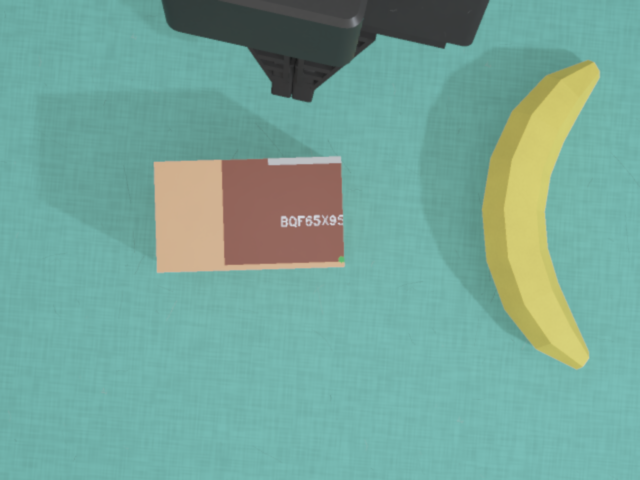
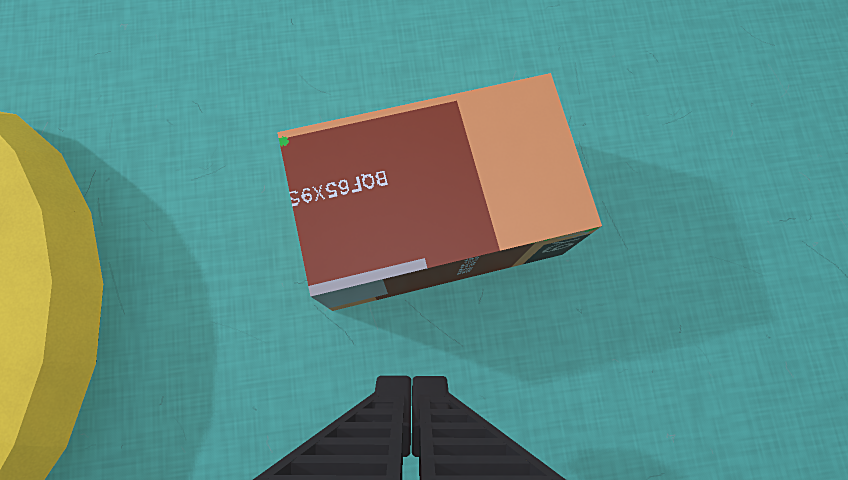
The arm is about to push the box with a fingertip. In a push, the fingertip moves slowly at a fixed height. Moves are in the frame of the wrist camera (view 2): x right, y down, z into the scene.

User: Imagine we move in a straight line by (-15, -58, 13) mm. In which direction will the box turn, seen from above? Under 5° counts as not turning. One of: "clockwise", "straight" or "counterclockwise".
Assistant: clockwise

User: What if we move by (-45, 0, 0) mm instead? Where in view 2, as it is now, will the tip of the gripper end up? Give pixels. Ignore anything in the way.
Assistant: (240, 390)

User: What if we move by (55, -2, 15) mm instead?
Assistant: (600, 369)

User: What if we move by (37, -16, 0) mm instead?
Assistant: (553, 328)

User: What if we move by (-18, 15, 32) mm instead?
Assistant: (359, 408)
